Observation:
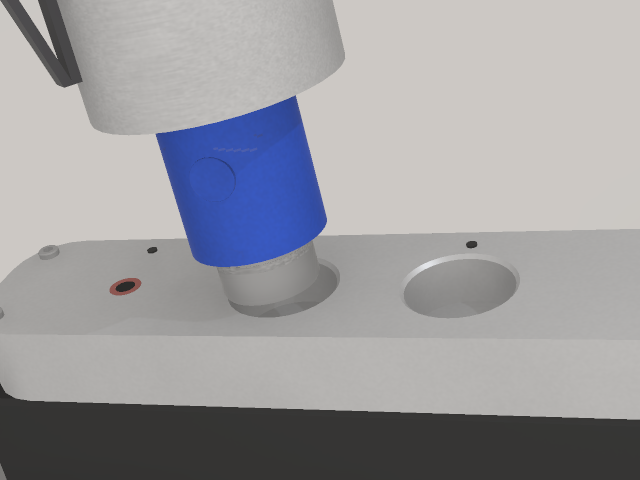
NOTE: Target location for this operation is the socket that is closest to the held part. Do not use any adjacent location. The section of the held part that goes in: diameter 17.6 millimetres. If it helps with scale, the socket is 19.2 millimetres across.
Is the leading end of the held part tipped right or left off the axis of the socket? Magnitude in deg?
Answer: Right, 2°
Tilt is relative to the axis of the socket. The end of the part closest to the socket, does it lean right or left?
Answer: It leans right.
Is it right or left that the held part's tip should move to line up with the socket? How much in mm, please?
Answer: Right, 1.8 mm
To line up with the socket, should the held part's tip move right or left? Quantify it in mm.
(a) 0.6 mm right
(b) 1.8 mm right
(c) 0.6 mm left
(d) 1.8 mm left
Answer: b
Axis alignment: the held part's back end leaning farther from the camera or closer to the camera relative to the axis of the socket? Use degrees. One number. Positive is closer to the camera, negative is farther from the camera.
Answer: -6
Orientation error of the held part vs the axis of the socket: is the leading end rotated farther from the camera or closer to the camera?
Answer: Closer
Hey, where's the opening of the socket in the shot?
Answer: (283, 285)
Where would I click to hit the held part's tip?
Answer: (272, 282)
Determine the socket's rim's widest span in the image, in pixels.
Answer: 107 px
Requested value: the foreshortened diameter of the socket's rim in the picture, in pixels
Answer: 53 px
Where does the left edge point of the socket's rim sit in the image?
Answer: (231, 297)
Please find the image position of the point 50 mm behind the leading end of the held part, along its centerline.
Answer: (197, 11)
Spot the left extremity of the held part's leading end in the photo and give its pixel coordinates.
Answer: (227, 295)
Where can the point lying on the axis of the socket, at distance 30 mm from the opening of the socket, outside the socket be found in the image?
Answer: (248, 133)
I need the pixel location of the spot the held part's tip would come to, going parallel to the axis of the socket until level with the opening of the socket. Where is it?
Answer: (273, 287)
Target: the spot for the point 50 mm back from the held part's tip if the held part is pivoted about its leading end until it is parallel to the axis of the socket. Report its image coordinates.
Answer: (210, 15)
